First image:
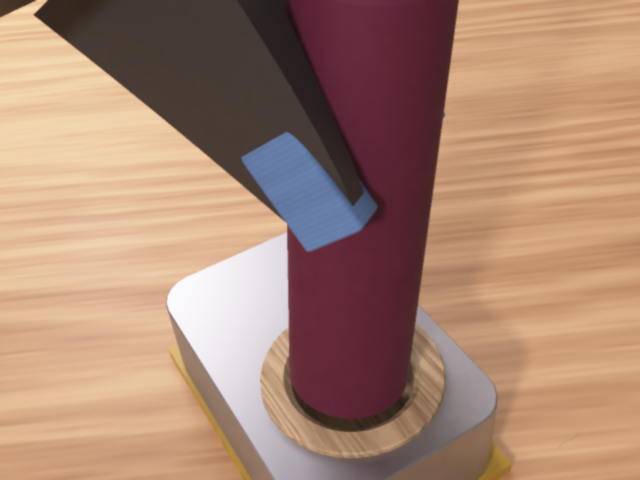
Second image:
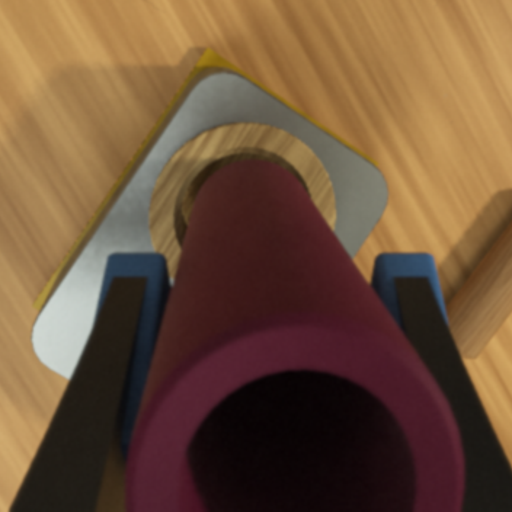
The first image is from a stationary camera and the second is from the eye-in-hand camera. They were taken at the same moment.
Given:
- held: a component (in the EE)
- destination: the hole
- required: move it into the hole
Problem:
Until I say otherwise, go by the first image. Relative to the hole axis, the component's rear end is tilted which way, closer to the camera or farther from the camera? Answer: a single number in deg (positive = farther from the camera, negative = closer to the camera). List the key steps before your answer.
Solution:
If it were straight, the component would be seen about 37° from end-on
It's seen about 40° from end-on
Its rear end leans 40 - 37 = 3° farther from the camera, so its leading end points closer to the camera
Answer: 3
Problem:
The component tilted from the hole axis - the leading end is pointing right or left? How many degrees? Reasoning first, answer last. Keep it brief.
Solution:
Leading end at (348,369)
50 mm back along its center line: (356,229)
If it were straight, that would be at (338,235)
The difference has a component of 18.5 px right
At about 4.34 px/mm, that's 18.5 / 4.34 = 4.3 mm
Its rear end leans asin(4.3 / 50) = 5° that way, so its leading end points left
Answer: left, 5°
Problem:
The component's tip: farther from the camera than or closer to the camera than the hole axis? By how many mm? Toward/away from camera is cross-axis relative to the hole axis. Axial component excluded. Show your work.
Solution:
The first image: leading end at (348,369), hole at (351,372)
The second image: leading end at (252,219), hole at (244,216)
Let g be the gap along the axis, d the offset away from the first image's camera, and s the offset to the right in the first image
s ≈ -0.8 mm
In the first image it looks 0.8 mm out along the axis: 0.61 g + 0.8 d = 0.8
In the second image it looks 1.7 mm across the axis (right is positive): -0.99 d - 0.13 s = 1.7
Solving: g = 3.4 mm, d = -1.6 mm
Answer: closer, 1.6 mm
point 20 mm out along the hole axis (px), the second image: (252,239)
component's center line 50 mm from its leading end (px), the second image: (262,278)
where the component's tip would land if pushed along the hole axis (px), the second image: (250,216)
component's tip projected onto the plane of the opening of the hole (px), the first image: (349,377)
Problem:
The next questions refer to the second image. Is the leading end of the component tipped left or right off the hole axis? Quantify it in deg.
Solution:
right, 3°
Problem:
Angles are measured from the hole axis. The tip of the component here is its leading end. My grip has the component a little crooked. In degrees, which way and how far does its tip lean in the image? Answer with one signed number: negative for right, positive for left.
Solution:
-3°
